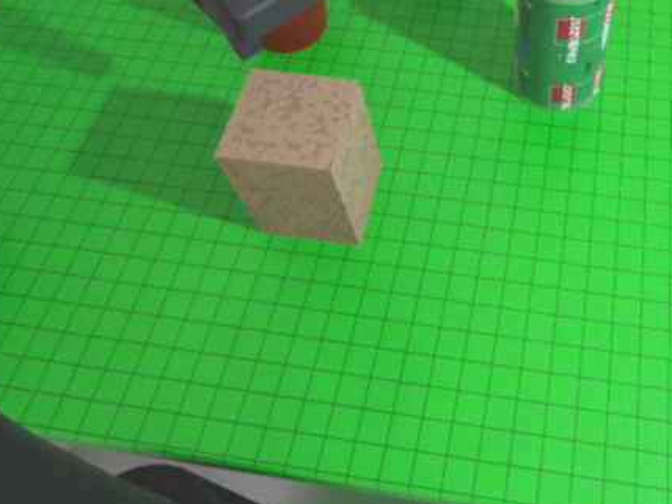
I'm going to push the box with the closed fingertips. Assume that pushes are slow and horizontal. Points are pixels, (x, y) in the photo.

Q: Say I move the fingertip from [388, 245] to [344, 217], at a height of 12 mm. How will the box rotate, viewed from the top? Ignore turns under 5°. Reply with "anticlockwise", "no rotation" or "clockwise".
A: clockwise
